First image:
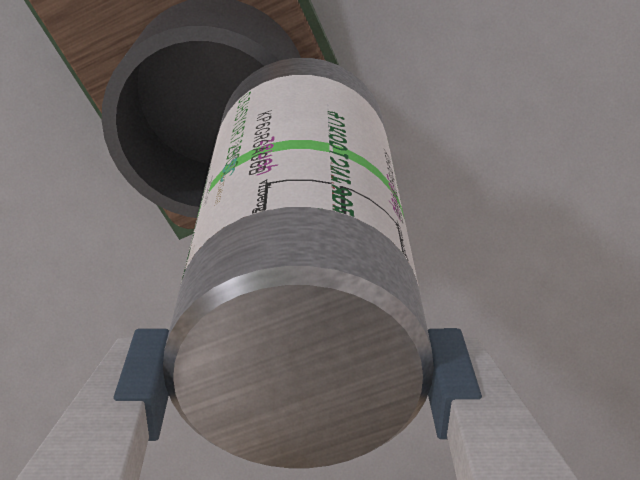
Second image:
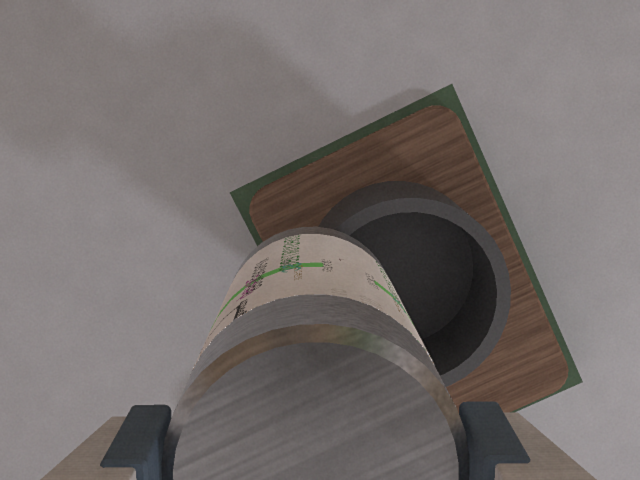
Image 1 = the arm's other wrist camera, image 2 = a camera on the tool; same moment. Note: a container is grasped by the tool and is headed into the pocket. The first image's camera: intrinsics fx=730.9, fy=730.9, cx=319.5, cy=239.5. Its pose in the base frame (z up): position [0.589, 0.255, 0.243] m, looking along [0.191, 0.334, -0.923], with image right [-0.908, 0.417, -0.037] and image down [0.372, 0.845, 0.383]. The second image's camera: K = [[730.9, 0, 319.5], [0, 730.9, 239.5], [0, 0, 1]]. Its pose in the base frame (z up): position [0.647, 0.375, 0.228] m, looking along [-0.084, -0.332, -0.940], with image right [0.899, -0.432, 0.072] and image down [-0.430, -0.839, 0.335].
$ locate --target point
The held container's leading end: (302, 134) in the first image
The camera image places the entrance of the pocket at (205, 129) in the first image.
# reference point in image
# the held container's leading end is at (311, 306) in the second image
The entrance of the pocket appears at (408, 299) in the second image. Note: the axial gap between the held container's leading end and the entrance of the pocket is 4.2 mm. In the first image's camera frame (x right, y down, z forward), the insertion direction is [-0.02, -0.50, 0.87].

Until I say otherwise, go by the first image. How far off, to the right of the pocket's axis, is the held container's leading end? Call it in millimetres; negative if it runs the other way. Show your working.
Leading end at (302, 134), pocket at (205, 129)
Gap along the axis ≈ 4.2 mm
Pushed straight in, it lands at (302, 128)
Its miss has a component of 96.1 px to the right
Scale that way ≈ 3.63 px/mm
Offset = 96.1 / 3.63 = 26.5 mm
=> 26.5

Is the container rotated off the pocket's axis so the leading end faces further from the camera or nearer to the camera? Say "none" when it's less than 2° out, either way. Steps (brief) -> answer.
If it were straight, the container would be seen about 22° from end-on
It's seen about 25° from end-on
Its back end leans 25 - 22 = 3° further from the camera, so its leading end points nearer to the camera
=> Nearer
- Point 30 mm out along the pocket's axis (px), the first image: (191, 175)
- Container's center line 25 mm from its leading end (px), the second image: (312, 332)
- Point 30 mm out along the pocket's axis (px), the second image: (424, 336)
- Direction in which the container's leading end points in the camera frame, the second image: [-0.02, -0.16, 0.99]
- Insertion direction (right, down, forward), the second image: [-0.01, -0.21, 0.98]
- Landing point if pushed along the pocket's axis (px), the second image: (311, 301)
